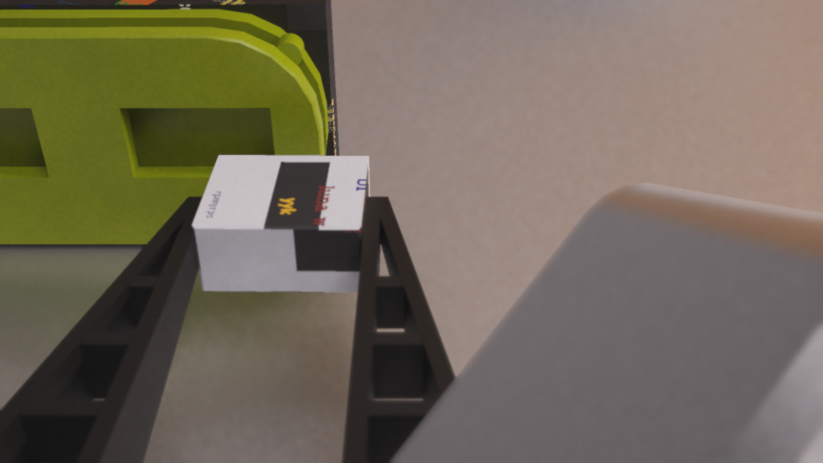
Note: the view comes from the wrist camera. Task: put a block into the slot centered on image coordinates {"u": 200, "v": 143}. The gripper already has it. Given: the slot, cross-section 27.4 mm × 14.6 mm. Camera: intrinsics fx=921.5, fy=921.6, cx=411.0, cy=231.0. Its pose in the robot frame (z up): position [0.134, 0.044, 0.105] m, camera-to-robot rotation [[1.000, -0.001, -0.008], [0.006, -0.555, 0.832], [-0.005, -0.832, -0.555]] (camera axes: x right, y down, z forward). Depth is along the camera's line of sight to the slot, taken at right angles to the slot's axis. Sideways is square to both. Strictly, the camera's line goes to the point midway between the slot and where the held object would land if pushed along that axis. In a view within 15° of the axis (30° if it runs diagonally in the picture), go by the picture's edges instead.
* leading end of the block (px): (296, 186)
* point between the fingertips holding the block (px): (289, 207)
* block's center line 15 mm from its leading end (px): (285, 235)
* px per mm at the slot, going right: 5.5
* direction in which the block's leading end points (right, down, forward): [0.02, -0.56, 0.83]
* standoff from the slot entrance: 15.1 mm
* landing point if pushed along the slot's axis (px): (305, 144)
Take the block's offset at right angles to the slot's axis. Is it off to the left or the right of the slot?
right
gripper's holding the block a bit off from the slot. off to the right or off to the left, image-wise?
to the right
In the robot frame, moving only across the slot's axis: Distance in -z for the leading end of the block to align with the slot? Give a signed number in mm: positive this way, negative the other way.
-0.1
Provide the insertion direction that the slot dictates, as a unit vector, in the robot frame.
[0.00, 1.00, 0.00]
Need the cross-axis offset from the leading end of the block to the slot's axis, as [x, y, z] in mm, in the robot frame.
[-19.6, 0.0, 0.1]
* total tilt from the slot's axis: 1°
